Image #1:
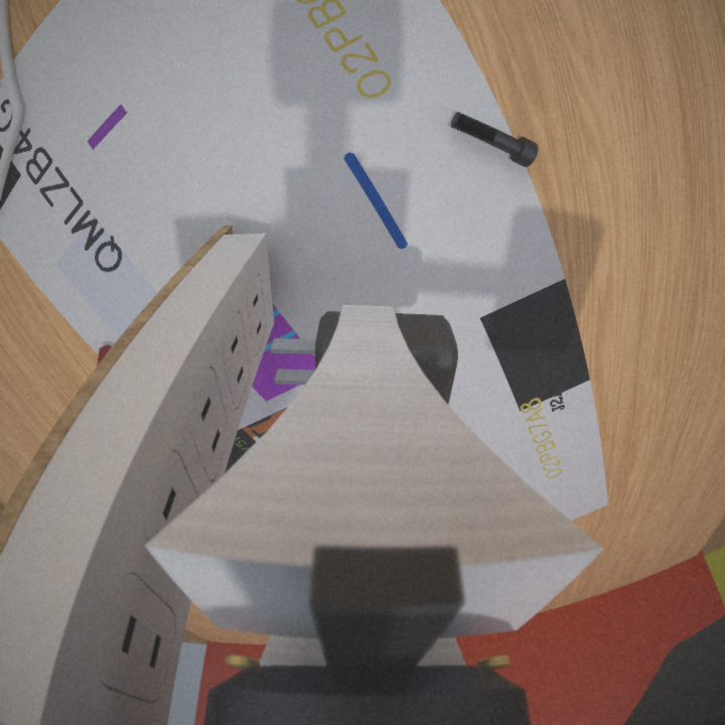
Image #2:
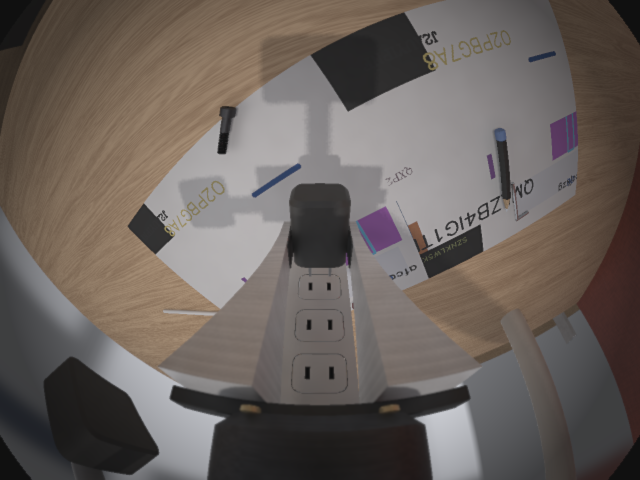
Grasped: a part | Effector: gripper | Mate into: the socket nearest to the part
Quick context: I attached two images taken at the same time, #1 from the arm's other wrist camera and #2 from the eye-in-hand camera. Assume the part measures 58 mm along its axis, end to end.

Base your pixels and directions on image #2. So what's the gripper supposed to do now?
It's lined up and straight, so guide it straight in.
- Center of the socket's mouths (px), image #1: (237, 360)
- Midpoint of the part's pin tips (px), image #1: (273, 361)
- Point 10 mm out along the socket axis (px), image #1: (265, 360)
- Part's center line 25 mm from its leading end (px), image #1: (348, 363)
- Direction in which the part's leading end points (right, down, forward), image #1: [-1.00, -0.03, -0.02]
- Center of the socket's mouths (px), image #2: (319, 286)
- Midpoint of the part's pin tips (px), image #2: (320, 273)
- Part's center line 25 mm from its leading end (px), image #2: (320, 243)
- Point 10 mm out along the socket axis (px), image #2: (319, 276)
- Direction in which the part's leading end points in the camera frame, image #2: [0.00, 0.79, 0.61]
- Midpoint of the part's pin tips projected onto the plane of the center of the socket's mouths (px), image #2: (320, 286)
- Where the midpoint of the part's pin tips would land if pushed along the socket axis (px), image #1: (237, 360)
